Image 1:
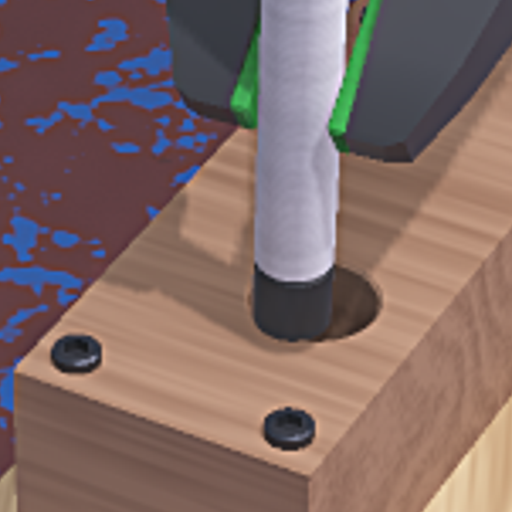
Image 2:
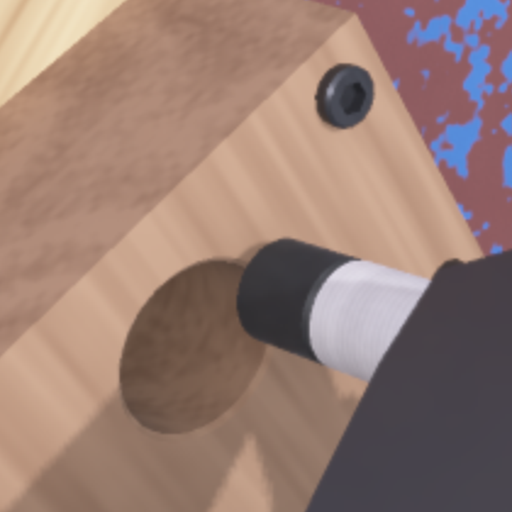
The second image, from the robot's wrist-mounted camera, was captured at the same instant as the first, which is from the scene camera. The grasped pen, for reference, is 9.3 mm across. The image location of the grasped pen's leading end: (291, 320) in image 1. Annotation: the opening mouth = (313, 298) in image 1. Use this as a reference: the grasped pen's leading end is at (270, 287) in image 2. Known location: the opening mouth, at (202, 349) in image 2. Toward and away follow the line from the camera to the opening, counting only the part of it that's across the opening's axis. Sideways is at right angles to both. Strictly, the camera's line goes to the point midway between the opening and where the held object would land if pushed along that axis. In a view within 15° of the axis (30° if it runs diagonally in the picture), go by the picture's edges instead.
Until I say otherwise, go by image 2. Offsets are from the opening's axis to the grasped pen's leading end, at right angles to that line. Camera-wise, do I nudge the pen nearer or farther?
nearer
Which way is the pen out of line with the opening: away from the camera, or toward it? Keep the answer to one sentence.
It is out of line away from the camera.
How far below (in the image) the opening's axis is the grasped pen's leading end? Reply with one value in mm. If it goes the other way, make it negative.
-7.4
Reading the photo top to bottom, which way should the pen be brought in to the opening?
Toward the bottom
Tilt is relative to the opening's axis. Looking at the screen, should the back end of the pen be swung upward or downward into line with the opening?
downward
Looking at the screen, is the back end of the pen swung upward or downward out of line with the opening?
upward
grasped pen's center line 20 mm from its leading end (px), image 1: (296, 192)
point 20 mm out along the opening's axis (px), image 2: (348, 433)
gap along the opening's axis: 2.1 mm
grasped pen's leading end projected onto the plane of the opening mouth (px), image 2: (256, 280)
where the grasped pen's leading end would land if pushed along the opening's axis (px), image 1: (291, 334)
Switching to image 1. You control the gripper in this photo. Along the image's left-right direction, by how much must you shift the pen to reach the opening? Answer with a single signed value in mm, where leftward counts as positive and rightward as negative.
-2.5 mm
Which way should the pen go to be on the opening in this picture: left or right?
right
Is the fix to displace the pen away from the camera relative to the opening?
Yes
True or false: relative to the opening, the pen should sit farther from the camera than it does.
True
